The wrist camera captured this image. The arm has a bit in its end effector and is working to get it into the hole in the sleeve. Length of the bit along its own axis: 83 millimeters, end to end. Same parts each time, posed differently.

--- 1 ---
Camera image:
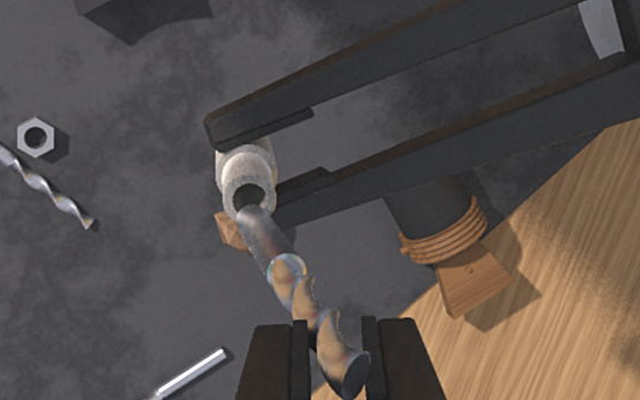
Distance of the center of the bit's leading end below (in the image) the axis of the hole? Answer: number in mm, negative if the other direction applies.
4.0
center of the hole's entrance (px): (249, 200)
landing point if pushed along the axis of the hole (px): (251, 219)

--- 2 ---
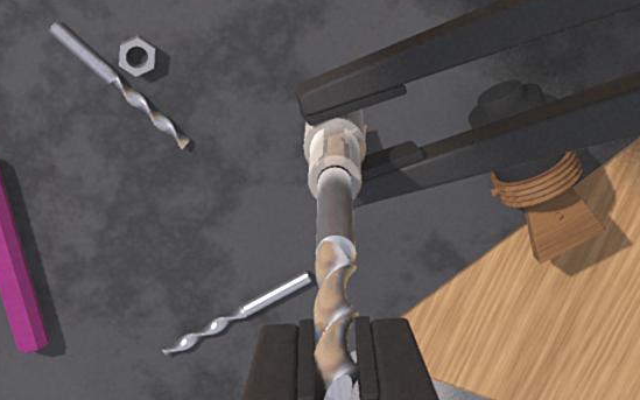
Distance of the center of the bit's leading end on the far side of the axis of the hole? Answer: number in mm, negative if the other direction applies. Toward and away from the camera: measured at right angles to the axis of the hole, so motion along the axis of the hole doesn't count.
0.0
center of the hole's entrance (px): (334, 181)
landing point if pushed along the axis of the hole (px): (334, 181)

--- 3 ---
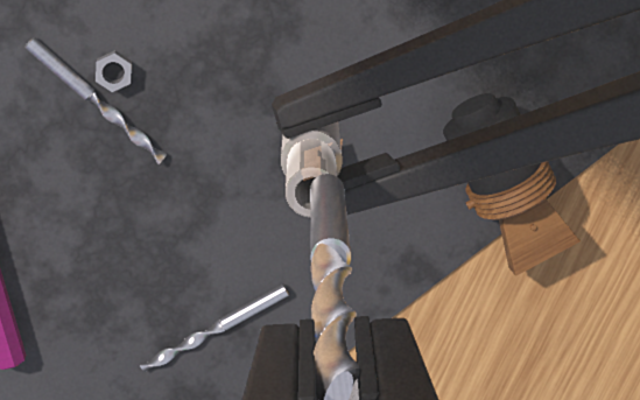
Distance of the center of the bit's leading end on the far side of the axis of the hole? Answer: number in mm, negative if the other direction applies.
-1.8
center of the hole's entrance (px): (311, 193)
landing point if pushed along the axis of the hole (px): (326, 184)

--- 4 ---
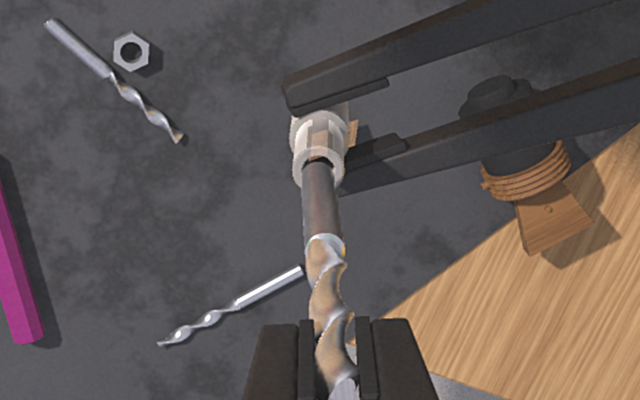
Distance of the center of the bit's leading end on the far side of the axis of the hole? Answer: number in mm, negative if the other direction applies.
-1.4
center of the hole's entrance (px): (318, 171)
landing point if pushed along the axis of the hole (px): (317, 165)

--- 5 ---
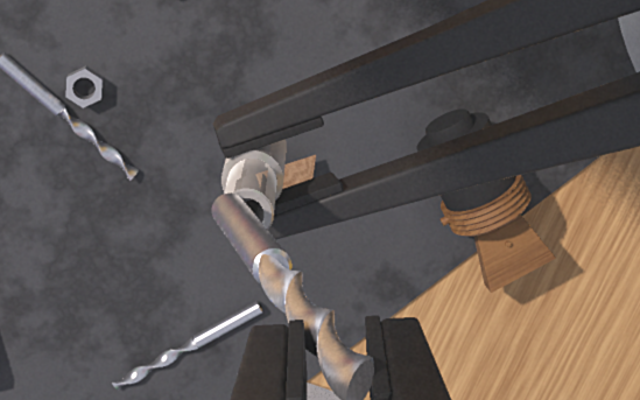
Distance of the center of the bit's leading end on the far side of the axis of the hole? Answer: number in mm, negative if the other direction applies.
-0.8
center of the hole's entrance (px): (246, 214)
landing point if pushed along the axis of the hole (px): (228, 207)

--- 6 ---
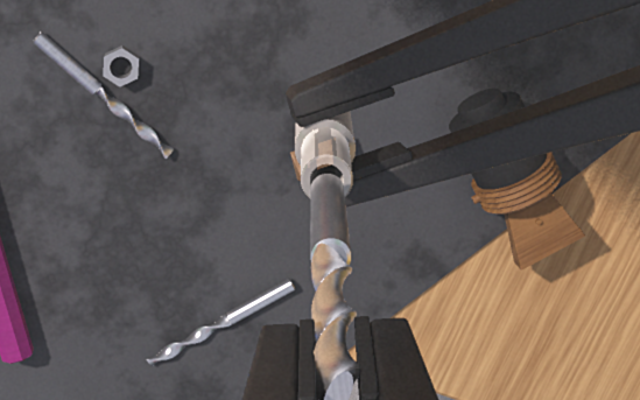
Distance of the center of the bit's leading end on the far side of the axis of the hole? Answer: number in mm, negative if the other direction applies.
0.0
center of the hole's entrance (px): (326, 180)
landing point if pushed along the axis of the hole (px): (326, 180)

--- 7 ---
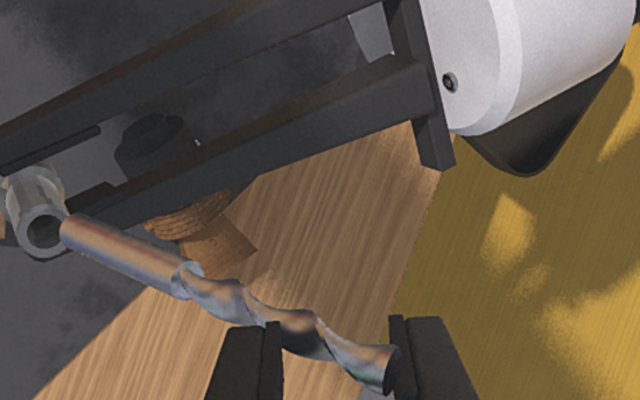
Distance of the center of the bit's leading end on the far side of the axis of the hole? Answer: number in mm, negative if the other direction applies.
-0.4
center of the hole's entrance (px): (45, 231)
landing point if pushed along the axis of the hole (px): (68, 219)

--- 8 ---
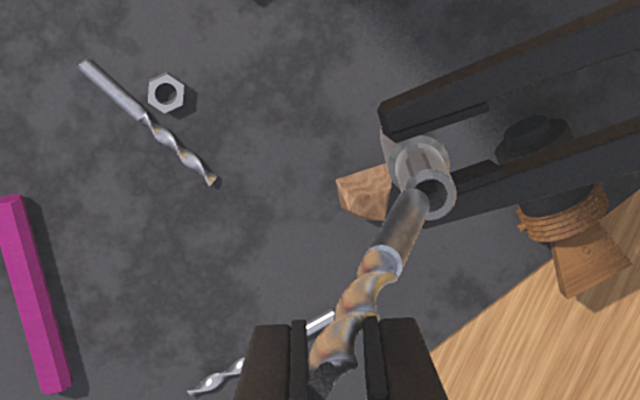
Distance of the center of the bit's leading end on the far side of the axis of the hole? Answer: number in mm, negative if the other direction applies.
0.2
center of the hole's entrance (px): (430, 195)
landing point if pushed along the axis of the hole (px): (412, 202)
